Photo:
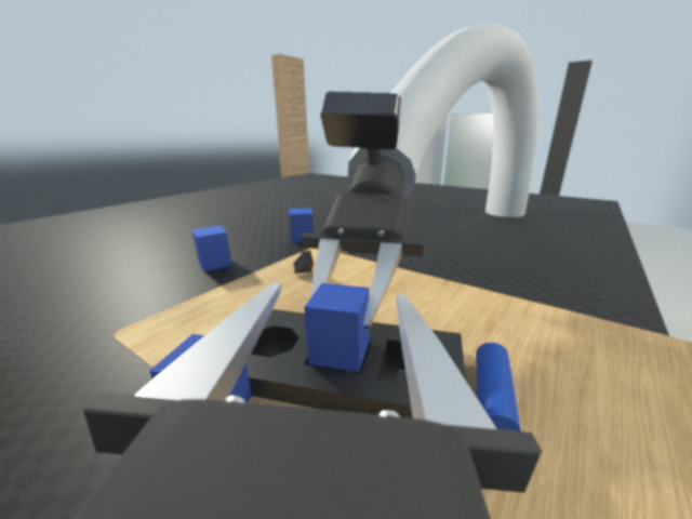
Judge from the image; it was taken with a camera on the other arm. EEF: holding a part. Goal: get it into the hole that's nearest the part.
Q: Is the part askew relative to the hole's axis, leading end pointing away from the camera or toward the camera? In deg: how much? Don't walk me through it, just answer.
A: 0°
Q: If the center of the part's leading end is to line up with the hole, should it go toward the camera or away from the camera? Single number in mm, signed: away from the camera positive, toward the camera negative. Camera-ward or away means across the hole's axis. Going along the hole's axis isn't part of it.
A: 1.7
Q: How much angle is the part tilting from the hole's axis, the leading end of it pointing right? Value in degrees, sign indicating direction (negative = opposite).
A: 1
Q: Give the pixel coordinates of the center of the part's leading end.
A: (340, 351)
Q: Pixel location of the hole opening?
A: (339, 350)
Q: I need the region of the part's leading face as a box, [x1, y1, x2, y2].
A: [308, 334, 369, 371]
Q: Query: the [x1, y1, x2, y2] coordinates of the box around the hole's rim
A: [304, 331, 371, 373]
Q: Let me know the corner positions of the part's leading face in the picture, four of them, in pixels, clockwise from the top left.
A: (324, 334), (369, 340), (358, 371), (308, 364)
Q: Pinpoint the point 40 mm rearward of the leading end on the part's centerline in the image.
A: (338, 303)
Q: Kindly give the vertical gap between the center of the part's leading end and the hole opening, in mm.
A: 0.4 mm
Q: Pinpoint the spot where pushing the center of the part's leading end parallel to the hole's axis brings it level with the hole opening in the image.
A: (340, 352)
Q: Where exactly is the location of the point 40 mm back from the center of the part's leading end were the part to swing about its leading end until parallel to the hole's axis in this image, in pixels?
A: (339, 303)
